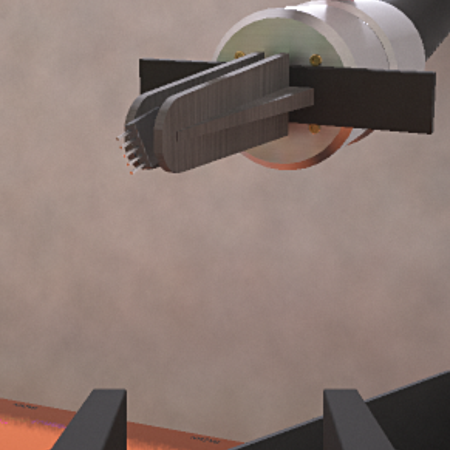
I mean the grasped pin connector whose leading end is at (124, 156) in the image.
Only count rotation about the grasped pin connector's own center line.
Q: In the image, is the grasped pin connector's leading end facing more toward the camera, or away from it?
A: toward
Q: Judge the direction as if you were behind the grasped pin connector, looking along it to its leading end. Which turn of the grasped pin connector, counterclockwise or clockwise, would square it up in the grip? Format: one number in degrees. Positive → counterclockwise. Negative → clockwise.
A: 19
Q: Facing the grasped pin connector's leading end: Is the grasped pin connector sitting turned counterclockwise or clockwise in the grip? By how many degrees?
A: counterclockwise, 19°
